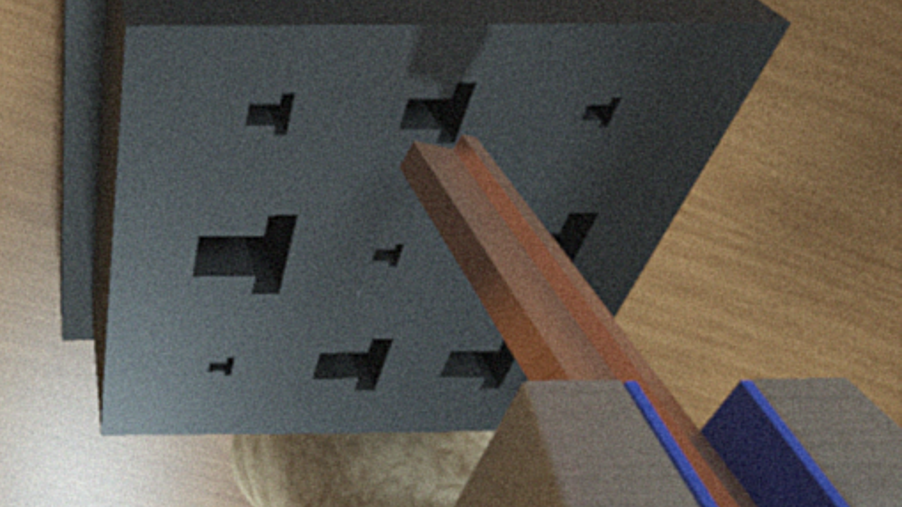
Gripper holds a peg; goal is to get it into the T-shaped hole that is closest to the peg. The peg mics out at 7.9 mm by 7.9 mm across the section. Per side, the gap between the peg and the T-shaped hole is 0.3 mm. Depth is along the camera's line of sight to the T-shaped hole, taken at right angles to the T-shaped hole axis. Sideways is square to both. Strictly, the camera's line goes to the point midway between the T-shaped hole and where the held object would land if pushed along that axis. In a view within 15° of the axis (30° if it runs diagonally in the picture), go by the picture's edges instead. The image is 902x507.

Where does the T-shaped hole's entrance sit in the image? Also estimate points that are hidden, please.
(434, 113)
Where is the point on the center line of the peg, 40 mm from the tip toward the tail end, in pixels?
(558, 347)
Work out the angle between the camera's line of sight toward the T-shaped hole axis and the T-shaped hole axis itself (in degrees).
34°
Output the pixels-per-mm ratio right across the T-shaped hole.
8.5
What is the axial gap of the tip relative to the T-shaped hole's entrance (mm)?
6.1 mm
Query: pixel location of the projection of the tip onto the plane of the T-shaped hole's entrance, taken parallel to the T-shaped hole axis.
(418, 135)
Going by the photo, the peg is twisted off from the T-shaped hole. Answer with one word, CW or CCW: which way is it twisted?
CW
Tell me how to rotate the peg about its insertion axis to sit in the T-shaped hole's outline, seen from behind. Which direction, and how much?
Counterclockwise, 12 degrees
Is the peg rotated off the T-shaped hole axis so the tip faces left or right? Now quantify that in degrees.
left, 1°
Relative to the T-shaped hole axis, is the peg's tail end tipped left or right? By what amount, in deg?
right, 1°
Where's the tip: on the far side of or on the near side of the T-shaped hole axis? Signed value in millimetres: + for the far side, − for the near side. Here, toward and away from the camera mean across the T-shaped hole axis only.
1.4
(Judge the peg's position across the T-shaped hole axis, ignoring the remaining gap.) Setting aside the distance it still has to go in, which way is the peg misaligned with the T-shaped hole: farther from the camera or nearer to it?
Farther
